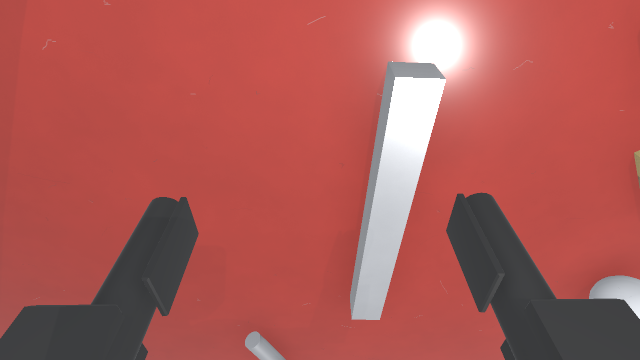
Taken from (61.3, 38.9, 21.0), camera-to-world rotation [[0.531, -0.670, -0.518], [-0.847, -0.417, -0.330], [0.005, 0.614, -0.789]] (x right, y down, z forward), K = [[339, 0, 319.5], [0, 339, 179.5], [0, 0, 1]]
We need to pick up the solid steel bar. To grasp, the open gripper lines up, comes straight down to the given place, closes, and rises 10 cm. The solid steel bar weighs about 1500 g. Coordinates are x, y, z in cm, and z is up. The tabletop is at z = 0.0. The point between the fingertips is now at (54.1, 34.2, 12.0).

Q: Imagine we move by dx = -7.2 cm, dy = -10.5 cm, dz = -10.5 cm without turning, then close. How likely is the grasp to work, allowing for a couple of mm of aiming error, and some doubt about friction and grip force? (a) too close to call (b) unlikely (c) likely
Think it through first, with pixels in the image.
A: Open fingertips: (325, 229) and (439, 228)
Their height above the table: 1.6 cm
Way in: clear.
The fingers overlap it by 1.0 cm from their tips.
Width at the pads: 2.9 cm
Once gripped, the pads press on it head-on.
Weight: about 1500 g
Center of mass: (382, 222), 0.5 cm horizontally from the middle of where it's gripped
The pads can hold that.
Answer: c
